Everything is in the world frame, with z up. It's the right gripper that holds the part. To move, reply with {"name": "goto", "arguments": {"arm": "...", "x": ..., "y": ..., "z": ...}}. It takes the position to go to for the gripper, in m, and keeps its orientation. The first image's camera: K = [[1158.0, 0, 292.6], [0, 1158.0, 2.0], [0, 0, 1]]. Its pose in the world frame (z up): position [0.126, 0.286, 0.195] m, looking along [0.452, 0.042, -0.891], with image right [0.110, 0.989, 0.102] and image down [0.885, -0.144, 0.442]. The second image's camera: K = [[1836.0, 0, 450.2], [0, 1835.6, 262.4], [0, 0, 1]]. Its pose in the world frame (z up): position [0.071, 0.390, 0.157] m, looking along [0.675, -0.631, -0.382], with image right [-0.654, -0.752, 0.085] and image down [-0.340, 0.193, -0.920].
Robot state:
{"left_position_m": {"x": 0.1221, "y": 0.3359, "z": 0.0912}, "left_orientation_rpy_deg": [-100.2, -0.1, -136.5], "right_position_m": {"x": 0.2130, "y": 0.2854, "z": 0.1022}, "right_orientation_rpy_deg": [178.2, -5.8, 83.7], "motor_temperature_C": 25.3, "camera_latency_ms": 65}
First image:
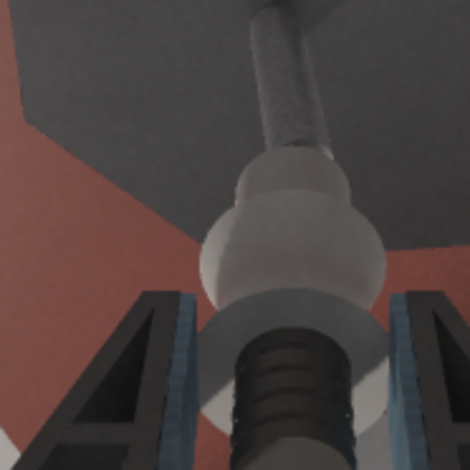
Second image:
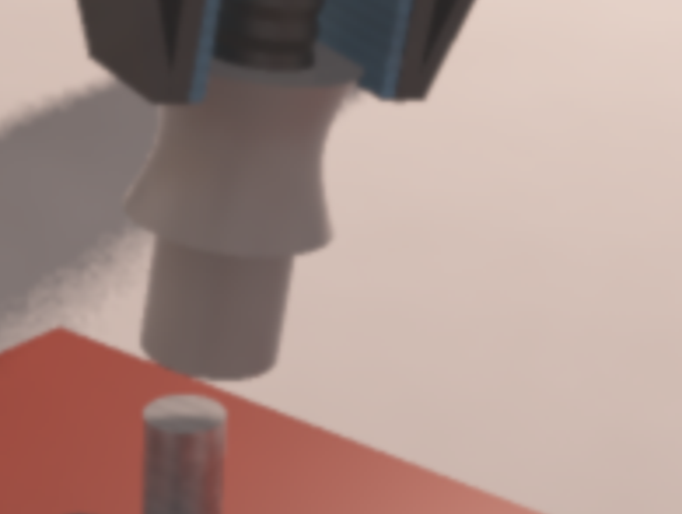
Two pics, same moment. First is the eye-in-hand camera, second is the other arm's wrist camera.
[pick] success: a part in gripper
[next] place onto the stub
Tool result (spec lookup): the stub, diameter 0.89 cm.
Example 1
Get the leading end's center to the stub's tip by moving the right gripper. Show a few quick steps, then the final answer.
Now at {"x": 0.2130, "y": 0.2854, "z": 0.1022}
Move by {"x": 0.0013, "y": 0.0019, "z": -0.0075}
x: 0.2130 + 0.0013 = 0.2143
y: 0.2854 + 0.0019 = 0.2873
z: 0.1022 - 0.0075 = 0.0947
Answer: {"name": "goto", "arguments": {"arm": "right", "x": 0.2143, "y": 0.2873, "z": 0.0947}}
